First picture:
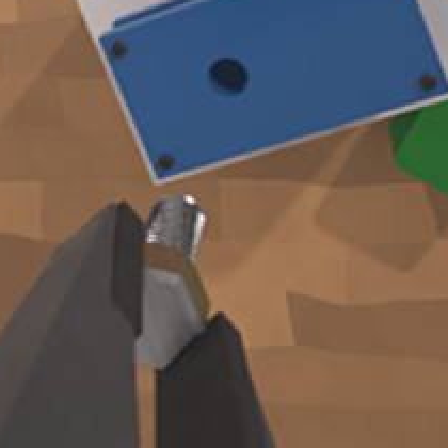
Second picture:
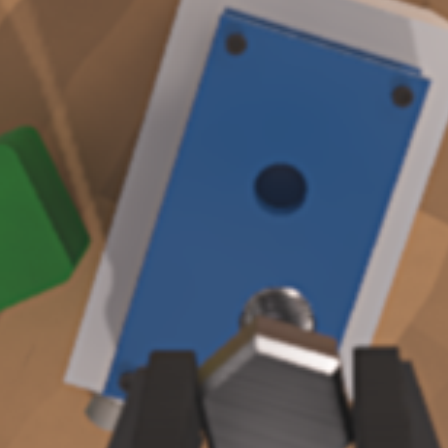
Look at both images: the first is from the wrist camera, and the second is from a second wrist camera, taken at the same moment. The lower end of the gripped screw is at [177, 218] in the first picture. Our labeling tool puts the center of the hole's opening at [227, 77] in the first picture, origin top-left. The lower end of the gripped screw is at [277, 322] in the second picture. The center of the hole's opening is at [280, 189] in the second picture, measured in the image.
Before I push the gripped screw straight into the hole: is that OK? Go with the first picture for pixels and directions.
Yes. It's lined up and straight, so slide it straight in.
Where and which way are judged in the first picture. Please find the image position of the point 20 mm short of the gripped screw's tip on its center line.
[158, 272]
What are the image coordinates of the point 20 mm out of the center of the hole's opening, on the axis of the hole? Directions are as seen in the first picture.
[219, 100]
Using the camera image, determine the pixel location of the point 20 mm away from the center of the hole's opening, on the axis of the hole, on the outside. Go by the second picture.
[280, 211]
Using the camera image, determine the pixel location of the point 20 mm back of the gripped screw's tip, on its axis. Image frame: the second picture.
[276, 373]
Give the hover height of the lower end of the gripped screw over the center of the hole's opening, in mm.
87.8 mm
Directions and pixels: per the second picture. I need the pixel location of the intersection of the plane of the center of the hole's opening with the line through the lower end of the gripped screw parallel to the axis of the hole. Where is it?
[280, 188]
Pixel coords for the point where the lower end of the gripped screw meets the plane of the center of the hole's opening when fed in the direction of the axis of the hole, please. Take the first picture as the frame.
[227, 77]
